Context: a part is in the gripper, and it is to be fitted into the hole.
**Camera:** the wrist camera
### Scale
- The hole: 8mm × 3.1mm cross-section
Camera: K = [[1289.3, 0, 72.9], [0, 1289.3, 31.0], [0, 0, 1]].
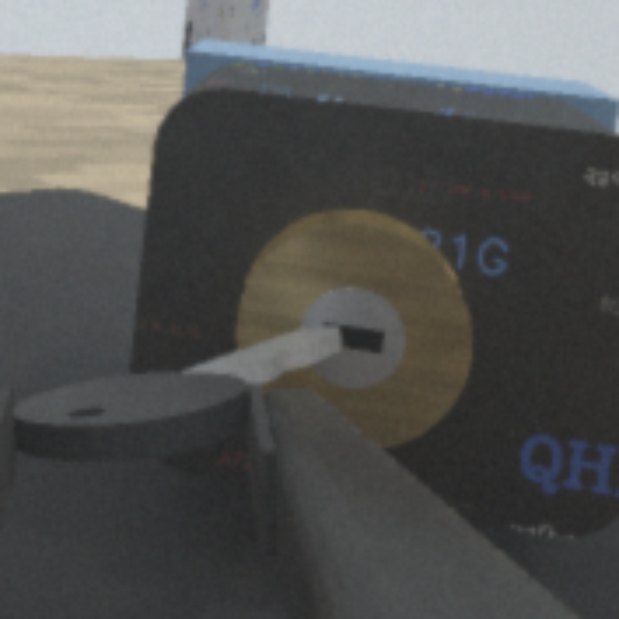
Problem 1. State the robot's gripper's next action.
Swing the part's tail end 29° right and 3° away from the camera, pivoting on its tip. Twist it 16° clockwise, as seen from its tail end. Move the part 2.5 mm right and 0.7 mm away from the camera. Then slide it straight in.
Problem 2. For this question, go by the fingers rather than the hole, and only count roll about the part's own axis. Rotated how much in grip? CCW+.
+8°
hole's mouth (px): (352, 337)
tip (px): (332, 335)
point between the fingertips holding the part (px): (130, 428)
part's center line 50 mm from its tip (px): (88, 430)
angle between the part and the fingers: 36°
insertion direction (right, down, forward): [0.20, -0.06, 0.98]
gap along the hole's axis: 1.7 mm
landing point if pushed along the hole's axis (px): (332, 332)
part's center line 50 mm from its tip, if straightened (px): (332, 492)
